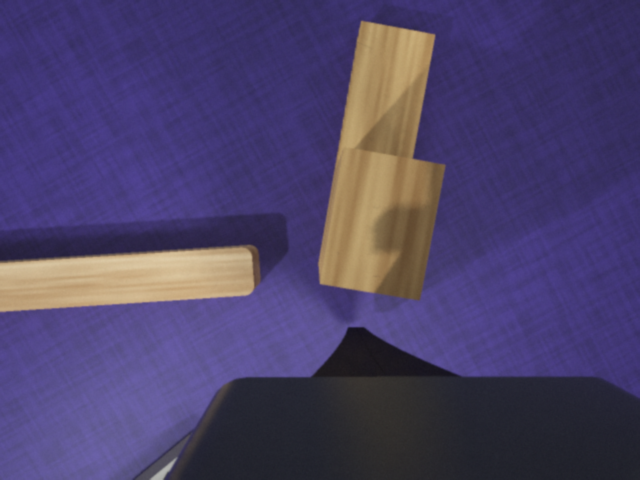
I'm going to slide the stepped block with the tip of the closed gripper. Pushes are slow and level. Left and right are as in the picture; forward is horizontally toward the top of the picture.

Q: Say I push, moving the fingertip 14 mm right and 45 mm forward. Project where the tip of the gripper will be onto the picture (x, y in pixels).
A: (386, 242)

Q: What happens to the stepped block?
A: It slides, and turns counterclockwise by about 10° (seen from above).

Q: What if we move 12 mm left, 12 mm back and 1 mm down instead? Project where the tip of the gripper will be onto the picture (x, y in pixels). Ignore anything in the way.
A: (329, 360)

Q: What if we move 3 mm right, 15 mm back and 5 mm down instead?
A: (361, 363)

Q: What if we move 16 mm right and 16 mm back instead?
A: (389, 370)

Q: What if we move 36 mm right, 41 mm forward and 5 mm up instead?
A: (436, 253)

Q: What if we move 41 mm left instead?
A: (269, 337)
